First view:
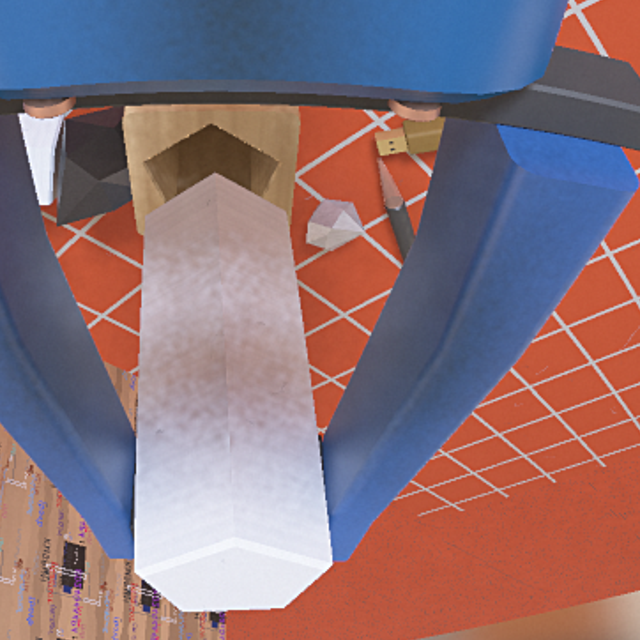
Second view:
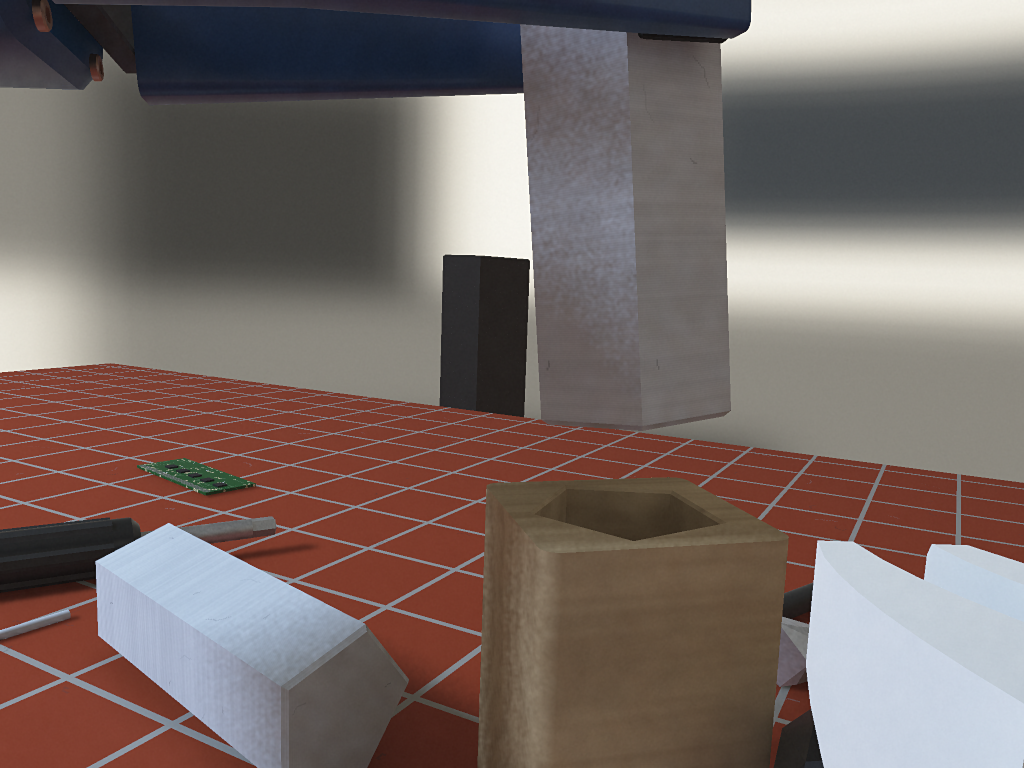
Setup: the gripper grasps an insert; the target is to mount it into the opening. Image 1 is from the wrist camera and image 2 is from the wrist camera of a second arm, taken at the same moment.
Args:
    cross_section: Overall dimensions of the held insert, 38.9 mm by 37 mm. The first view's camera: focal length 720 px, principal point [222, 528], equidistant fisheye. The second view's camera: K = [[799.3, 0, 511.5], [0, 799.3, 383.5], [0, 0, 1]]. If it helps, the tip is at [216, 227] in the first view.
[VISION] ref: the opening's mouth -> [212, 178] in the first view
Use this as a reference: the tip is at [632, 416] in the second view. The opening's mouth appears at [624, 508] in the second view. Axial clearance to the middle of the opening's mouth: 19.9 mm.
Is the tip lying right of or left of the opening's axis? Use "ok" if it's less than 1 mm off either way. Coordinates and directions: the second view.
ok
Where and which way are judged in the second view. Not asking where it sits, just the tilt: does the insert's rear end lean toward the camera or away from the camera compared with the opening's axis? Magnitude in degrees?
Away, 0.8 degrees
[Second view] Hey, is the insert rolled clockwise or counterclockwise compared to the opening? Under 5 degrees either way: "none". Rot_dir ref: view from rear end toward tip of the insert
none
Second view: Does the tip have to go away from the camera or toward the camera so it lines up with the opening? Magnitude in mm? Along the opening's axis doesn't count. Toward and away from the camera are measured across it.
Toward, 1.9 mm
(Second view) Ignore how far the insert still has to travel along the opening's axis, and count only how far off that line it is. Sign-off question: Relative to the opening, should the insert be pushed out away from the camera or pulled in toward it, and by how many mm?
In toward the camera, 1.9 mm
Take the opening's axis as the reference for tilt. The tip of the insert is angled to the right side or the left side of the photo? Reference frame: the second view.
It is angled to the right side.
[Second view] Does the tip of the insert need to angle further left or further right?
Further left
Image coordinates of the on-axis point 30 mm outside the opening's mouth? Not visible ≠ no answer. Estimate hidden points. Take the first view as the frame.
[209, 249]
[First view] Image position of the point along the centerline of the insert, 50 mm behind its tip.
[222, 361]
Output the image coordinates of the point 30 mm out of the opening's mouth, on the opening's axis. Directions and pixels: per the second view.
[632, 370]
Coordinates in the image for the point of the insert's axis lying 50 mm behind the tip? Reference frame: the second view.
[623, 178]
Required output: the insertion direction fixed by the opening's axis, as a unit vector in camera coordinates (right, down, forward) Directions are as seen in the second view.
[-0.04, 0.99, 0.13]
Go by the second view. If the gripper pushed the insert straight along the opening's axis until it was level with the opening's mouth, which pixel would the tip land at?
[627, 506]
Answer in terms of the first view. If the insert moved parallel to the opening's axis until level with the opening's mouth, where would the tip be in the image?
[217, 181]
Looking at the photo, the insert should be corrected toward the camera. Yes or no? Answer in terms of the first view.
Yes
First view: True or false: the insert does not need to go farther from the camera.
True
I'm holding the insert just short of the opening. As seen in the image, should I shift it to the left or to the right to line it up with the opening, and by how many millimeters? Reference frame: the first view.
To the left, 1.5 mm
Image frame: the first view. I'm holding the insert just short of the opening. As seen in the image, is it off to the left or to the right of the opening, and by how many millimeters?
To the right, 1.5 mm
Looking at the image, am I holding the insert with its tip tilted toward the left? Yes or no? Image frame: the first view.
Yes
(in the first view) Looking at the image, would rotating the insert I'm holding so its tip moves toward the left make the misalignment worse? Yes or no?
Yes
